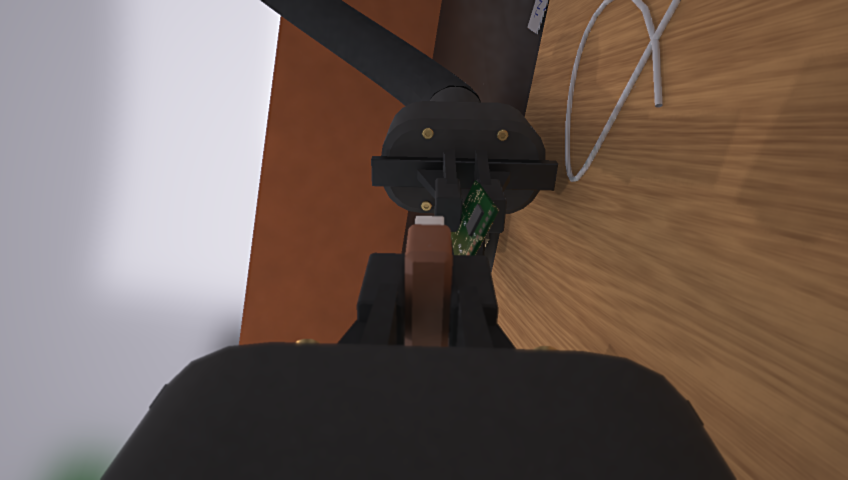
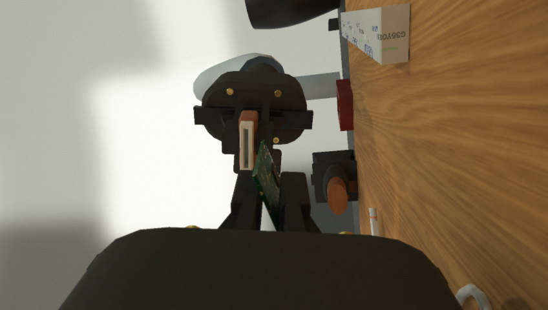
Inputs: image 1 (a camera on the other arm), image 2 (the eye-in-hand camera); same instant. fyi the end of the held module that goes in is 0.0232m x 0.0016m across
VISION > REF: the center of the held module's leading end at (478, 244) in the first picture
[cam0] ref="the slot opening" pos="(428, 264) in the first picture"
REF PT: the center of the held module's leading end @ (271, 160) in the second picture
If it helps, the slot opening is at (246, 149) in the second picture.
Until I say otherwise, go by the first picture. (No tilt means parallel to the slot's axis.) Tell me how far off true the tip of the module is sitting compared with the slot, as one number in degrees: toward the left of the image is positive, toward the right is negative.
-2°
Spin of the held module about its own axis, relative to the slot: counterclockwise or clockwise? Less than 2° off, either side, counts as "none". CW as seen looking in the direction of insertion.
Counterclockwise
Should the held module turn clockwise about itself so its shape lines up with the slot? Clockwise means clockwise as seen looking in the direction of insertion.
Yes
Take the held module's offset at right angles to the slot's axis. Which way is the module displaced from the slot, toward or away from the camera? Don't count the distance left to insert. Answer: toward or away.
away
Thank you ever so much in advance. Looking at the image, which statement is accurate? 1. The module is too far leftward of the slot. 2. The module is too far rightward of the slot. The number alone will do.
2
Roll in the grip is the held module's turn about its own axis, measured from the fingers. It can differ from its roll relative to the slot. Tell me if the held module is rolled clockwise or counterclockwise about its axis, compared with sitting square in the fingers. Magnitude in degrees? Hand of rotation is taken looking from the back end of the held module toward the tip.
24° counterclockwise
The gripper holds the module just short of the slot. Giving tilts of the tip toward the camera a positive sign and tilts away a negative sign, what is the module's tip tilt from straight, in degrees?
+12°
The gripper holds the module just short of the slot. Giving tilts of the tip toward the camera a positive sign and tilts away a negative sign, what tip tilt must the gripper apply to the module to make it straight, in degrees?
-12°
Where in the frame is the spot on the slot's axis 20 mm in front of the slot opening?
(429, 232)
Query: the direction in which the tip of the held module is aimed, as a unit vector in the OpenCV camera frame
[-0.01, 0.26, -0.97]
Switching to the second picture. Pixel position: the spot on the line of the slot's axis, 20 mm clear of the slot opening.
(242, 165)
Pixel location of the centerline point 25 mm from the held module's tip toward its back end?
(270, 174)
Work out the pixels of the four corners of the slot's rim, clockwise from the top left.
(244, 129), (248, 129), (248, 168), (244, 168)
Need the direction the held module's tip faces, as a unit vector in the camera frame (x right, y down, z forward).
[0.01, -0.24, 0.97]
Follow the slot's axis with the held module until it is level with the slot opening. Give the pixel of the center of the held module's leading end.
(271, 150)
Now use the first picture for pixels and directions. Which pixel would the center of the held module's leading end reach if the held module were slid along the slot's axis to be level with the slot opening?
(481, 265)
